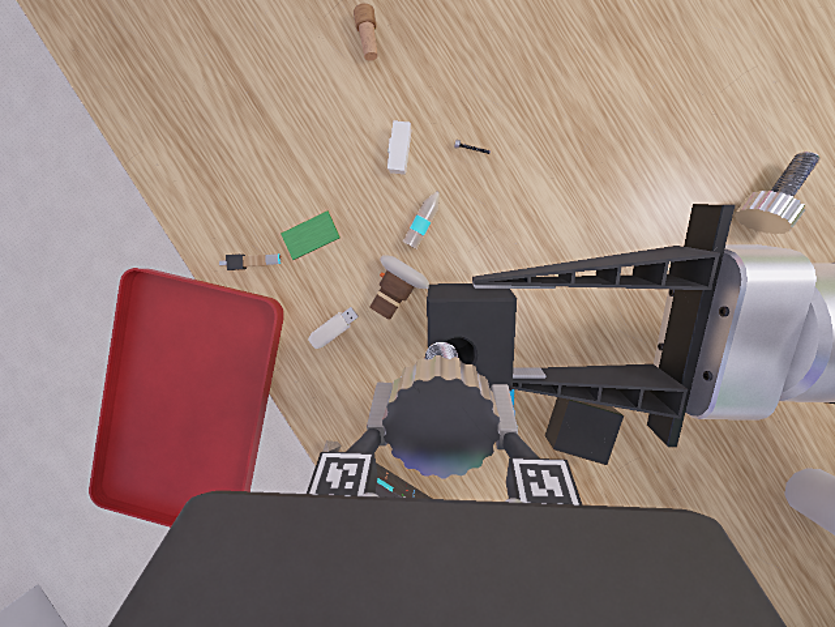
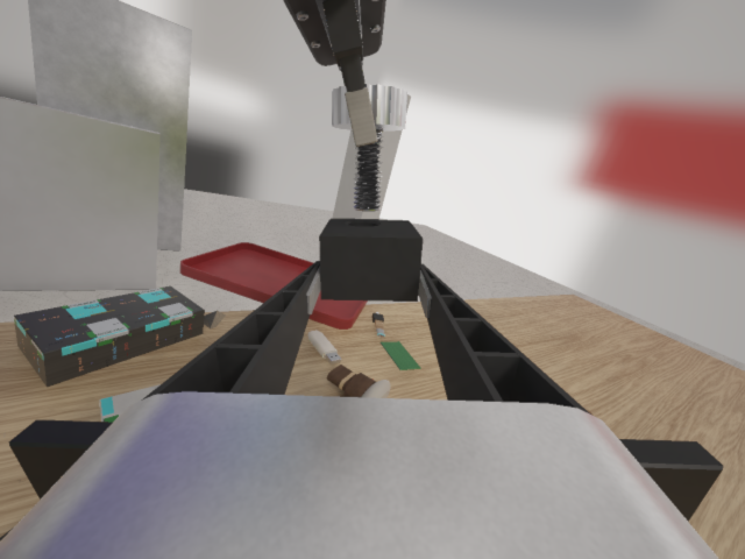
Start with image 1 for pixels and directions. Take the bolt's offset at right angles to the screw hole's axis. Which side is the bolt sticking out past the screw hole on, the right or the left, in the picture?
left
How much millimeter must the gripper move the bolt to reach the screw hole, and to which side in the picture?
7.7 mm to the right
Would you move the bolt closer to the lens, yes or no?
No
